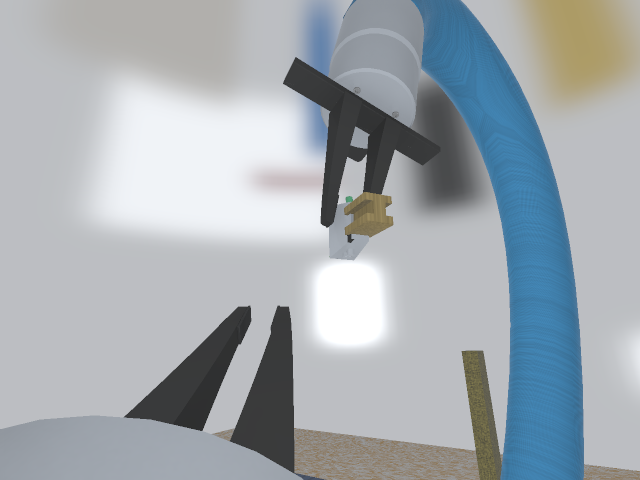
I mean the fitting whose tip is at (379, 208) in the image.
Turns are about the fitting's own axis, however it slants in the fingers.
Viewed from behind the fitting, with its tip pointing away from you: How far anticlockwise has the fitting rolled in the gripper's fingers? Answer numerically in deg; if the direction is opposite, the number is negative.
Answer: -16
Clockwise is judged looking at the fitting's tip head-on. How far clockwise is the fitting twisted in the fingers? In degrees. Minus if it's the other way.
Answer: -16
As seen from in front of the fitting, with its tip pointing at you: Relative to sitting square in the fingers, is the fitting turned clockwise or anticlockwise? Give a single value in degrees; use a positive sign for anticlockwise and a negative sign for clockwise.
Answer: 16
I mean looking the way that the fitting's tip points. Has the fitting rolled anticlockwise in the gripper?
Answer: no
